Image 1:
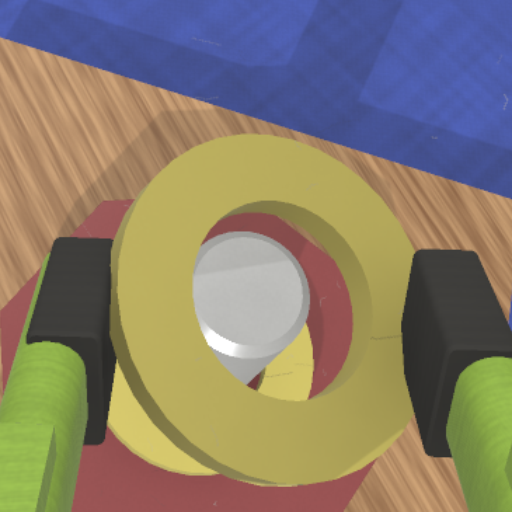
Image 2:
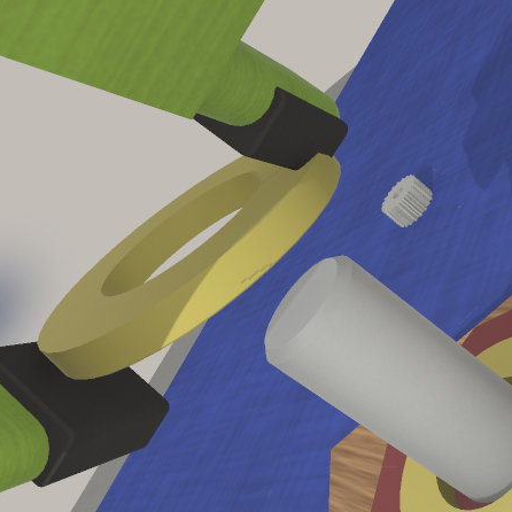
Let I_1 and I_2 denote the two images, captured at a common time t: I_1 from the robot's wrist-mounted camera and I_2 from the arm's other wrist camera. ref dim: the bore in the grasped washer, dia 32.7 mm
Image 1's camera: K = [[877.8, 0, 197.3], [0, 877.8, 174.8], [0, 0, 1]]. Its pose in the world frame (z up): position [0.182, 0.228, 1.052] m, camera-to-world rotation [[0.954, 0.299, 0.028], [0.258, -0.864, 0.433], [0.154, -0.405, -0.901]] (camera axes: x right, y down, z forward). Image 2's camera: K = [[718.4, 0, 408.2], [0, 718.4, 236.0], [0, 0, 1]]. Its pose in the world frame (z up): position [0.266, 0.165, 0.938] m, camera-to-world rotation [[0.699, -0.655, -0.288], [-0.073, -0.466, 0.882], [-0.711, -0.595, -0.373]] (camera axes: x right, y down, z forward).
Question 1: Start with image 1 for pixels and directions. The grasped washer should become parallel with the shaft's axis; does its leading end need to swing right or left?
Right

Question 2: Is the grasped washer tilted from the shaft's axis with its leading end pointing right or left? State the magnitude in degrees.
Left, 15°

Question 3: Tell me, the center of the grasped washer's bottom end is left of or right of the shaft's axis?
Left

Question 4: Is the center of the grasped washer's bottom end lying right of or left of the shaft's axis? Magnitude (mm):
Left, 1 mm

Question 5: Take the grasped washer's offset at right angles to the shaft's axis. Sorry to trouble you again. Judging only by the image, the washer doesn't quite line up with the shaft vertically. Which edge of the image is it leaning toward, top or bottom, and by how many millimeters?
Bottom, 9 mm

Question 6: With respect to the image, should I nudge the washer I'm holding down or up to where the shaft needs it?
up

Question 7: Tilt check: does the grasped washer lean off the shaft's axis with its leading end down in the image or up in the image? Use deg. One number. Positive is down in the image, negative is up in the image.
-1
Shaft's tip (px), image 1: (248, 290)
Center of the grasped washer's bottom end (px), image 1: (268, 305)
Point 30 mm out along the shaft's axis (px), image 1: (286, 236)
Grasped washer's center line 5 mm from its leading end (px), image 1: (283, 298)
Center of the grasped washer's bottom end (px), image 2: (204, 256)
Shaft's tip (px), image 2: (300, 302)
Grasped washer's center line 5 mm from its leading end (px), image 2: (185, 234)
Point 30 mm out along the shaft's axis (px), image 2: (172, 209)
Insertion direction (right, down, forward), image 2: [0.71, 0.60, 0.37]
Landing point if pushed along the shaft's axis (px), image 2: (301, 326)
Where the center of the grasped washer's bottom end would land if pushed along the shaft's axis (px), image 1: (242, 337)

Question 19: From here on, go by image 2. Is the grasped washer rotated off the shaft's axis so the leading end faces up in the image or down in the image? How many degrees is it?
Down, 14°
